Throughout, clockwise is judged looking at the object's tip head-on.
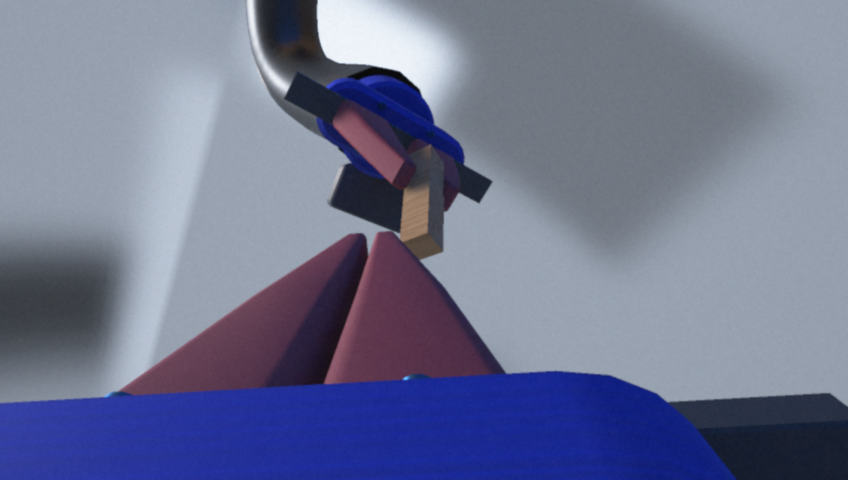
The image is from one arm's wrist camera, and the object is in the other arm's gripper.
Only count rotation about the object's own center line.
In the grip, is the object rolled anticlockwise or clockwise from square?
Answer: Clockwise
